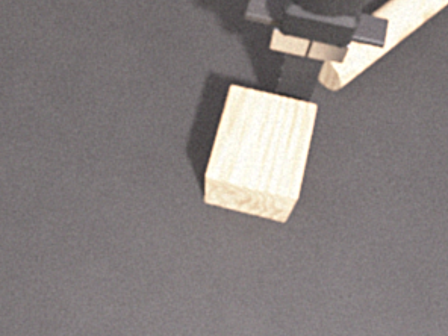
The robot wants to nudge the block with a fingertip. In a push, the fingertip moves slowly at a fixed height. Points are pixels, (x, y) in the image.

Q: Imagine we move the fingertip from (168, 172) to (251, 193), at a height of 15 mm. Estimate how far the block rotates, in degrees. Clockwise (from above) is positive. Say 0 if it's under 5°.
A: -37
